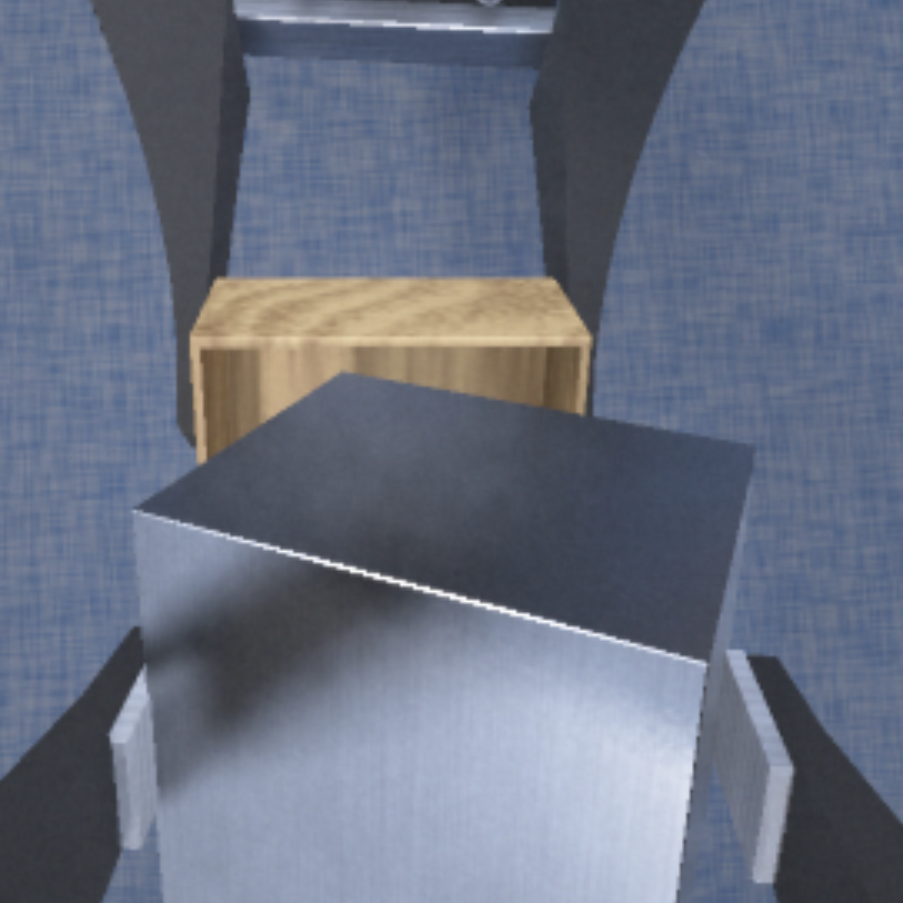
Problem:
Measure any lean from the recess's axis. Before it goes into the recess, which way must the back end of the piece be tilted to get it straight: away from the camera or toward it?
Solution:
The back end must be tilted 8.1° away from the camera.
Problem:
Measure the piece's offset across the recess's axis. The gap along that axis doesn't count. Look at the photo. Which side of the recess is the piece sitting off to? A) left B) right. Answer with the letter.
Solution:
B
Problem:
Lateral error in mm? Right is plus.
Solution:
15.1 mm
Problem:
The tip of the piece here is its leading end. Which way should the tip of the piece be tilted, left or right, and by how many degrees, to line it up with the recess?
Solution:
Left, 26.5 degrees
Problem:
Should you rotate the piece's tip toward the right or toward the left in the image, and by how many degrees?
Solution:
Toward the left, 26.5°
